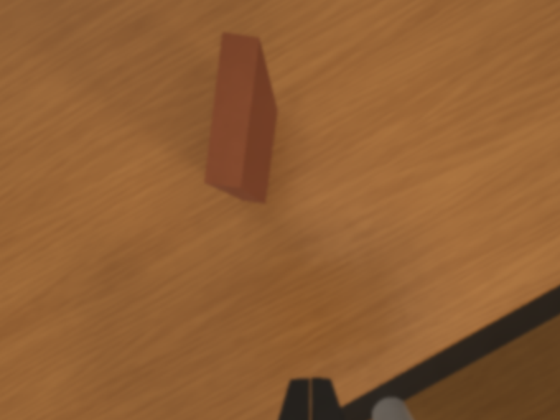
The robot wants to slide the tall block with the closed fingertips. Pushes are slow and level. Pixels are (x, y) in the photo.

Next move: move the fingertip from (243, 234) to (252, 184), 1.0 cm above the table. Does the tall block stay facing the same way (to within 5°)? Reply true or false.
true
